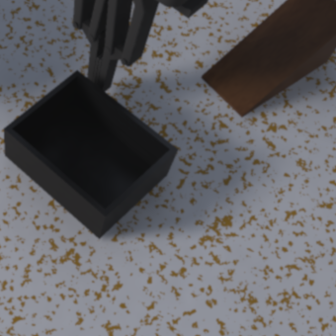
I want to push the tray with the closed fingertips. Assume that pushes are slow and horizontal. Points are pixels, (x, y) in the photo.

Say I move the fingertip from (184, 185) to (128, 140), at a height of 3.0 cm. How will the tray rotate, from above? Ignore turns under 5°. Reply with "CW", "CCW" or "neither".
CCW
